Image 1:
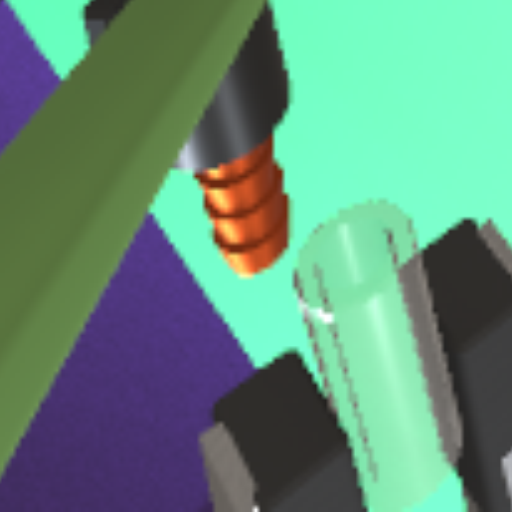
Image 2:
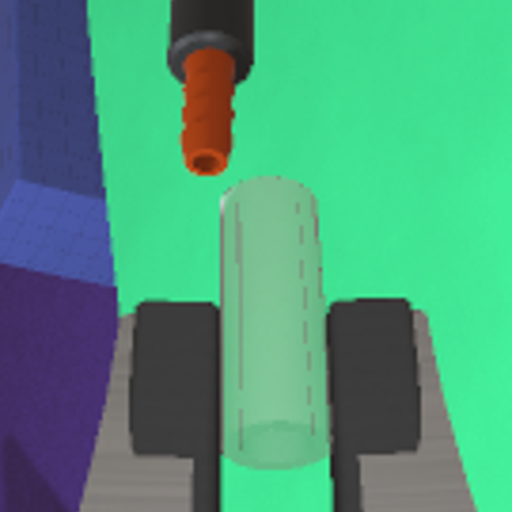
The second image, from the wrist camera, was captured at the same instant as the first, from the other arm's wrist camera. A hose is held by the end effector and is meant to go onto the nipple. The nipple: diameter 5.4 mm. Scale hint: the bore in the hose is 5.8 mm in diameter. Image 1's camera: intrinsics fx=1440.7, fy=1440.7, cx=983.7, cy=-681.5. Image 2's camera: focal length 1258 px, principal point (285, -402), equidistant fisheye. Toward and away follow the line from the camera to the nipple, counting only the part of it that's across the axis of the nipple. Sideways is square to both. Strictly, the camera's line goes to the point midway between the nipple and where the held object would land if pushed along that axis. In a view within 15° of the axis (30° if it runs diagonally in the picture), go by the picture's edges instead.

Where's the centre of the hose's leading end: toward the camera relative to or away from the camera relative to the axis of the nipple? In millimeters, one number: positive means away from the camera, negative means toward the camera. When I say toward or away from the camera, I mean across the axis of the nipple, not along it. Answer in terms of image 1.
0.5

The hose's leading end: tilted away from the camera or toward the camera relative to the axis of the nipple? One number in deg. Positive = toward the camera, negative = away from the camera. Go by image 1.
0
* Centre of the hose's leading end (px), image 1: (353, 252)
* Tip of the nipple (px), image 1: (259, 248)
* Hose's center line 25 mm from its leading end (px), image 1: (405, 446)
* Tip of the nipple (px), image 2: (206, 163)
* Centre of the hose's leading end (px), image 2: (268, 204)
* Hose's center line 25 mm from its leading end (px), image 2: (276, 435)
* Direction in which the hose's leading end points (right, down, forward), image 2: [-0.04, -0.41, 0.91]
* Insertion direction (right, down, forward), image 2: [-0.02, -0.41, 0.91]
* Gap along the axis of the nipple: 5.8 mm
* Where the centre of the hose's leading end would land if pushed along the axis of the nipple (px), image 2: (267, 157)
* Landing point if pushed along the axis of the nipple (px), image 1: (341, 201)
